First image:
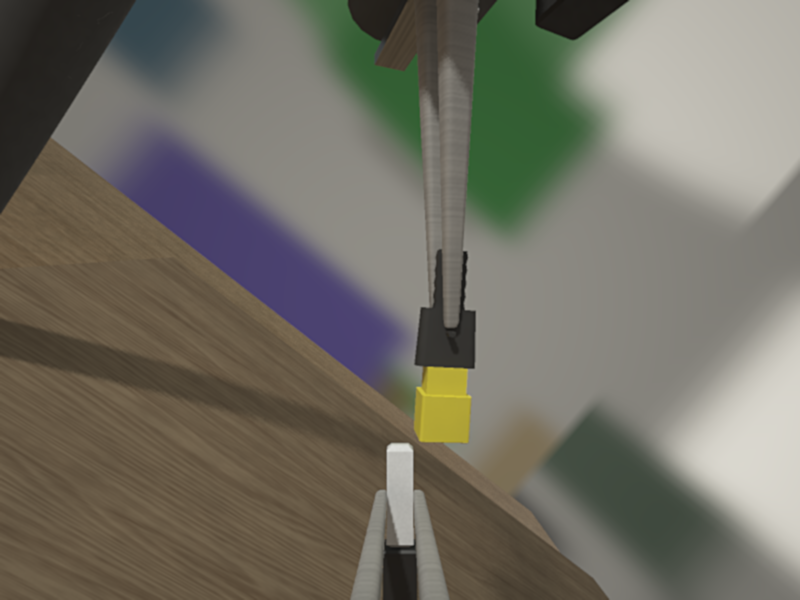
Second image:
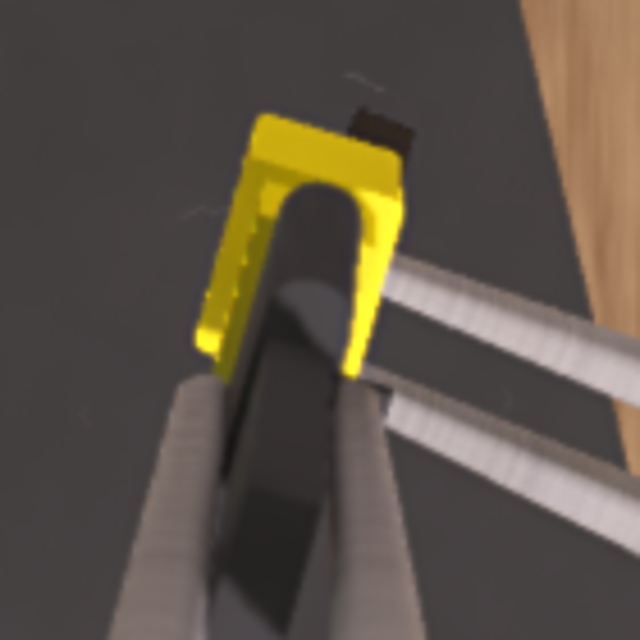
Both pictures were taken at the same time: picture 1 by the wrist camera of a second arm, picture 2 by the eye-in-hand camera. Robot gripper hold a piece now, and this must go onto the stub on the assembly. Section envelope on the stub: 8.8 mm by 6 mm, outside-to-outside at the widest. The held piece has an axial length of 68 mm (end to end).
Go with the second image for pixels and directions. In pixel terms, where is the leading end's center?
[305, 218]

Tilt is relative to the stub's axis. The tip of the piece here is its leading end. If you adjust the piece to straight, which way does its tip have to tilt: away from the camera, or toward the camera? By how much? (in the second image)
Toward the camera, 4 degrees

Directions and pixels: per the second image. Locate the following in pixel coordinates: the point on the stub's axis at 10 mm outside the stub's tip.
[290, 419]

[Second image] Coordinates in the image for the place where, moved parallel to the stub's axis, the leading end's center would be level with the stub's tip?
[307, 213]

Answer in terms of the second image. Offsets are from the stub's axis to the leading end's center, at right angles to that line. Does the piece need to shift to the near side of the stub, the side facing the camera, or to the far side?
far

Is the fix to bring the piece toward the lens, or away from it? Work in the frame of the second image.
Away from the lens, 15 mm.

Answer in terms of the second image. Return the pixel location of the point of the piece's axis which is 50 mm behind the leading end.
[277, 445]

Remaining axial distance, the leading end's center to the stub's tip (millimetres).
1 mm

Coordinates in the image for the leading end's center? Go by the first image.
[440, 435]

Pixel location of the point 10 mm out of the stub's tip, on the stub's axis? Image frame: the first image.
[399, 415]

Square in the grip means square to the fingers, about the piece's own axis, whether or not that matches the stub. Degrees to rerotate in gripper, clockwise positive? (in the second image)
-14°

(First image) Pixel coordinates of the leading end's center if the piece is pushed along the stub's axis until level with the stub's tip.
[440, 440]

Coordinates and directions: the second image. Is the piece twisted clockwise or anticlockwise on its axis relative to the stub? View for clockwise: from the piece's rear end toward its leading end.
Anticlockwise

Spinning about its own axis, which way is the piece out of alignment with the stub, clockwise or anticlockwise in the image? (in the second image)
It's out anticlockwise.

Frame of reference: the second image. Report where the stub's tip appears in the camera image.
[304, 372]

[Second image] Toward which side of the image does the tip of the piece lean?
Left

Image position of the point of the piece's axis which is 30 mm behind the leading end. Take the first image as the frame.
[445, 353]

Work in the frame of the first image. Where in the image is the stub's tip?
[399, 444]

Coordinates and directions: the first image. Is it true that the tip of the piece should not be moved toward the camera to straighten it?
No

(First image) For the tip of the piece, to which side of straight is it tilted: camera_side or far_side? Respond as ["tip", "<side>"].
["tip", "far_side"]

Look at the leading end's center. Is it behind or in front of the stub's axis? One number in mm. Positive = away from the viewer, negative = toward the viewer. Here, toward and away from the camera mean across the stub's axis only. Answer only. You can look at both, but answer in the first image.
7
